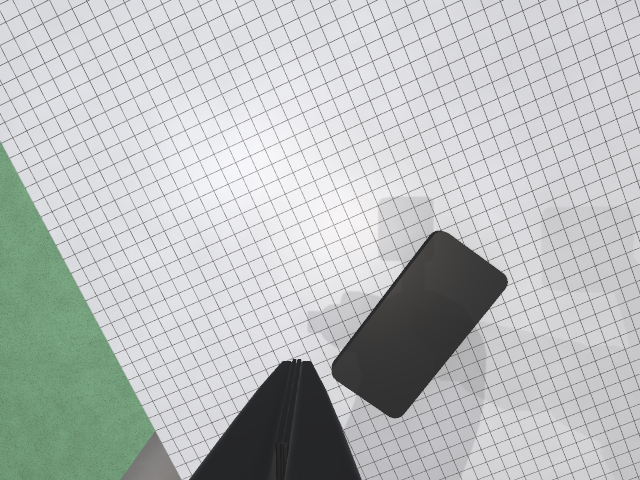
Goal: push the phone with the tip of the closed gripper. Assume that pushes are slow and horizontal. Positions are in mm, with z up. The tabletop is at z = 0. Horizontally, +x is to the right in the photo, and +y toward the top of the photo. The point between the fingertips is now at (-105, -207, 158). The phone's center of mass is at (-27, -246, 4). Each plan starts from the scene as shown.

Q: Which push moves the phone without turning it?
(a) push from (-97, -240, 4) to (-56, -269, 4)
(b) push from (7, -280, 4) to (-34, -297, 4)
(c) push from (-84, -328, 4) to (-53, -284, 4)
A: (c)

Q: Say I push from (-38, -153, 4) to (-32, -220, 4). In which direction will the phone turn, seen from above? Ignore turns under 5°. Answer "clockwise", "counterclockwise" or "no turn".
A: clockwise

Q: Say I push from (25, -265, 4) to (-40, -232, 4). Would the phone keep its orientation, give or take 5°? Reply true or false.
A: false

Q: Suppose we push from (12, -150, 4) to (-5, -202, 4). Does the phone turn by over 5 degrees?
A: No.

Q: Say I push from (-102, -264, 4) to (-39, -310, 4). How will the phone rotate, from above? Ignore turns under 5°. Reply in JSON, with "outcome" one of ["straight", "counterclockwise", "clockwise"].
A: {"outcome": "counterclockwise"}

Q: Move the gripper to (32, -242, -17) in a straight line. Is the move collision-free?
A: No.
